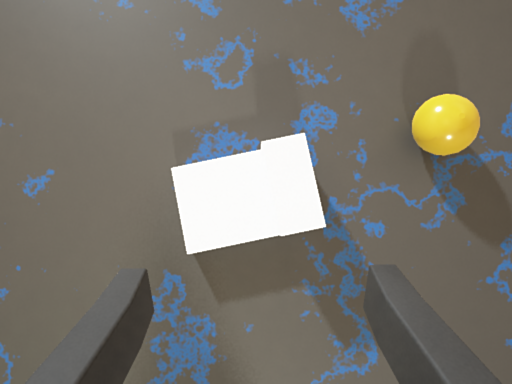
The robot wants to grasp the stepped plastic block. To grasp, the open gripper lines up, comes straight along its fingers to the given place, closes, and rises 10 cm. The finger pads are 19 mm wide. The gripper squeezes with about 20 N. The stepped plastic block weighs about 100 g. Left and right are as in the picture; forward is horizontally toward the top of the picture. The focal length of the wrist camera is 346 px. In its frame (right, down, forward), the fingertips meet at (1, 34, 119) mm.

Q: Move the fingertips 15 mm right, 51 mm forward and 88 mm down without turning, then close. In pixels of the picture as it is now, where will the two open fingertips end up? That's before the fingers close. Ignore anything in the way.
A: (222, 178) and (343, 176)

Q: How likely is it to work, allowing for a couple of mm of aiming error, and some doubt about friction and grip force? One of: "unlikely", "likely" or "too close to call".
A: likely

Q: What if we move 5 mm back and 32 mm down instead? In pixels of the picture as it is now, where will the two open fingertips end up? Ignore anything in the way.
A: (173, 288) and (344, 286)

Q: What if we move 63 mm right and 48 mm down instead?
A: (311, 272) and (464, 270)
